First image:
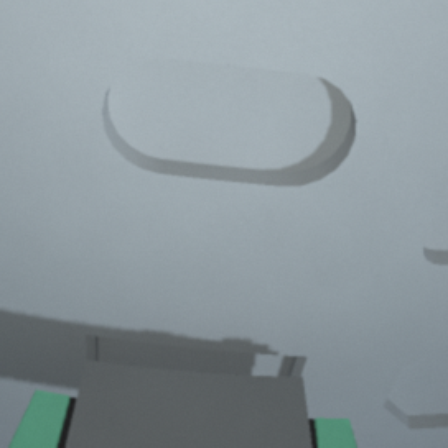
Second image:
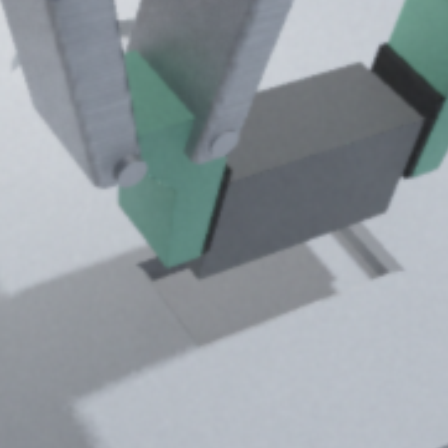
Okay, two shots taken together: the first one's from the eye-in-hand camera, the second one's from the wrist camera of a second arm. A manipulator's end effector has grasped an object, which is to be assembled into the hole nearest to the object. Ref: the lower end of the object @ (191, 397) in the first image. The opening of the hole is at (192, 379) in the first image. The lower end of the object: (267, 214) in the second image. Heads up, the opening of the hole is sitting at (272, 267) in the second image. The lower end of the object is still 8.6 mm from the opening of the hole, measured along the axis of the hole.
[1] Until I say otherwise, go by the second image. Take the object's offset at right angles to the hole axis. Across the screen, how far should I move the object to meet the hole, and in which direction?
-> 3.8 mm to the right

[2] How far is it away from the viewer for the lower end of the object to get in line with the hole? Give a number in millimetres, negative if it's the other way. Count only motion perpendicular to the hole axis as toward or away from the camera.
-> -3.3

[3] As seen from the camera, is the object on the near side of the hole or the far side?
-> far

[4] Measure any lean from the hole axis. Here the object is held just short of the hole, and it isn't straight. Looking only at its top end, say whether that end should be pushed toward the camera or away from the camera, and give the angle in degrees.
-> Toward the camera, 2°

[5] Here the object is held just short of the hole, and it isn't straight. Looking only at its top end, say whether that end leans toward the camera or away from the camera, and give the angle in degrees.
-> Away from the camera, 2°

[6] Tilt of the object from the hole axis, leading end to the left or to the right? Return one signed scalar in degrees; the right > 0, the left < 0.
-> +1
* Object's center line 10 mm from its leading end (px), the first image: (189, 438)
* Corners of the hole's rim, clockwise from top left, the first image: (93, 340), (298, 361), (281, 408), (95, 390)
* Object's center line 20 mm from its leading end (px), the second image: (295, 123)
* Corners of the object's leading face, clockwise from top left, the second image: (144, 215), (328, 155), (386, 213), (198, 280)
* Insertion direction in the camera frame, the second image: [-0.10, 0.64, 0.76]
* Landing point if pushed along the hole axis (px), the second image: (255, 248)
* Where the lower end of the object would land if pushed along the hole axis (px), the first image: (194, 364)

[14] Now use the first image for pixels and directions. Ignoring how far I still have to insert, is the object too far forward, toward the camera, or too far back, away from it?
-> It's too far forward.

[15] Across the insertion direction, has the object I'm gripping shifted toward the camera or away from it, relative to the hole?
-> It has shifted toward the camera.
